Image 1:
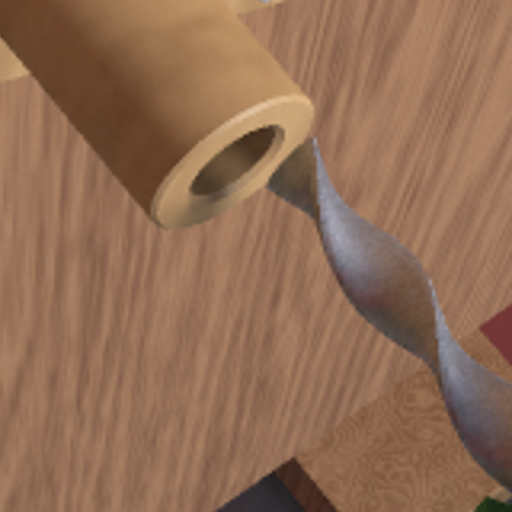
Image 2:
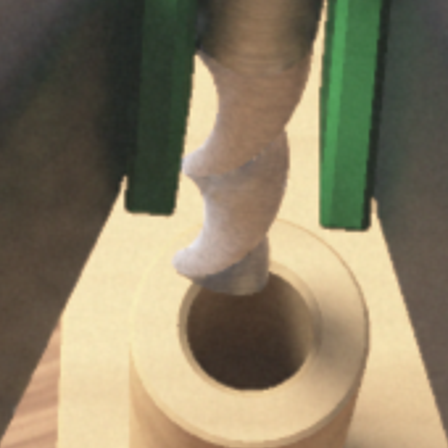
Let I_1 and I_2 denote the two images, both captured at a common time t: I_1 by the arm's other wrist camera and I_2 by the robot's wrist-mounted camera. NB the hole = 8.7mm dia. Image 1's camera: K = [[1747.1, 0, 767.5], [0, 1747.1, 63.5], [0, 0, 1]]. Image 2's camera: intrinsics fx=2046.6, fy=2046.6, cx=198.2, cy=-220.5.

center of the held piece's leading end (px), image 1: x=290, y=162
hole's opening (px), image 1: x=237, y=165
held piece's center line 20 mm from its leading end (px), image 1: x=430, y=338
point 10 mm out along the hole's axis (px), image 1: x=308, y=250
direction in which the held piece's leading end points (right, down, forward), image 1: [-0.65, -0.72, 0.23]
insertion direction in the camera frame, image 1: [-0.67, -0.71, 0.22]
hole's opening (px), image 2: x=250, y=325
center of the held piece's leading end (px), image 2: x=219, y=270
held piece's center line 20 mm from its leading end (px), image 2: x=236, y=153
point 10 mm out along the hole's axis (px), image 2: x=257, y=270
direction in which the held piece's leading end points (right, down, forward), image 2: [-0.04, 0.55, 0.84]
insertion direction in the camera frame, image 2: [-0.03, 0.57, 0.82]
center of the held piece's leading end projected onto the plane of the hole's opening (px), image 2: x=218, y=285
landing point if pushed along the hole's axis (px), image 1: x=271, y=140
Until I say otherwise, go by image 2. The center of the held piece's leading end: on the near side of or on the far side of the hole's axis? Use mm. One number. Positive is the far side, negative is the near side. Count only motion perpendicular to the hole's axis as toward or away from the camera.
3
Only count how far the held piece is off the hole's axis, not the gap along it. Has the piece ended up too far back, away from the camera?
Yes
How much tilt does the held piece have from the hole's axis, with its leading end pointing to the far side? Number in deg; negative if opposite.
2
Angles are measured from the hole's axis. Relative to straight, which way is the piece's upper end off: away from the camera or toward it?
Its upper end is off toward the camera.
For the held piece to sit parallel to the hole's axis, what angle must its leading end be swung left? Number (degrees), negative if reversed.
-1
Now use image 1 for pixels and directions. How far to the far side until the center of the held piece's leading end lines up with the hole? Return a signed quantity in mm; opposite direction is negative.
0
